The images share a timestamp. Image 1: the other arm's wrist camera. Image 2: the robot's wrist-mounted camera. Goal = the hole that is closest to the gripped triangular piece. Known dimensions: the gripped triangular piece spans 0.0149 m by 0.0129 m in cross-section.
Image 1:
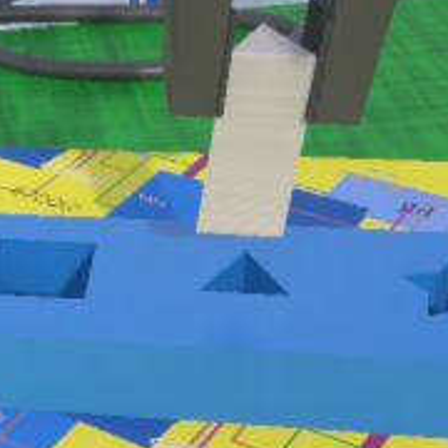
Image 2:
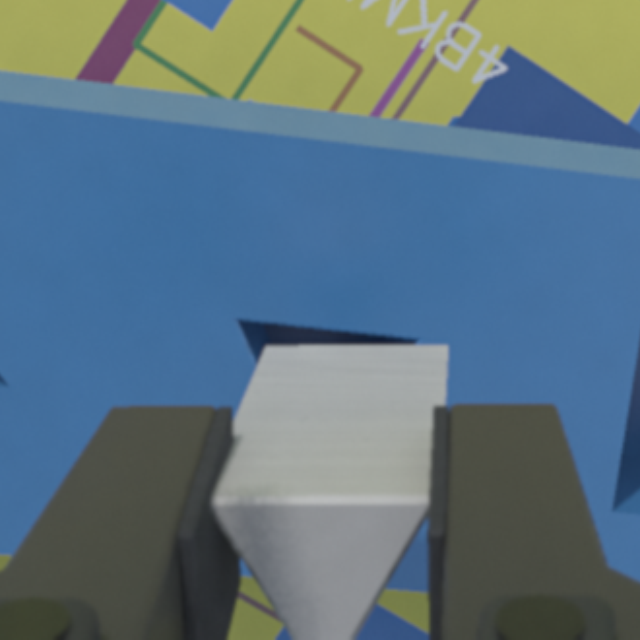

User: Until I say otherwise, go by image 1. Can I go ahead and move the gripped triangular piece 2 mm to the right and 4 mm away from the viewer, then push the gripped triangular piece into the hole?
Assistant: No. Swing the gripped triangular piece's back end 6 degrees to the left, pivoting on its tip. Roll it 9 degrees clockwise, as seen from its back end. Then make that move, and slide it straight in.
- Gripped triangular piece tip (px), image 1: [235, 223]
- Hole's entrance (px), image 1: [244, 277]
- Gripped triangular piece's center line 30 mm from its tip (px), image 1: [265, 66]
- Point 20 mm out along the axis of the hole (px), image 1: [251, 182]
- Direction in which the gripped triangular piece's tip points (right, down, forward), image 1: [-0.04, 0.80, 0.60]
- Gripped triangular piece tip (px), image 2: [358, 394]
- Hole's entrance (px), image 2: [321, 381]
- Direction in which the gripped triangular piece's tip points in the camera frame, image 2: [0.00, -0.15, 0.99]
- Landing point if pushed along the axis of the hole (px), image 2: [352, 344]
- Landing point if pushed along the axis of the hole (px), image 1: [231, 288]
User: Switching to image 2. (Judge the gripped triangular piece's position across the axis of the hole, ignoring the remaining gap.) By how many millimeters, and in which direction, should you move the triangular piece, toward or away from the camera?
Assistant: 3 mm away from the camera
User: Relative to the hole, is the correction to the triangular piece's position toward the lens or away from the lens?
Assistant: Away from the lens
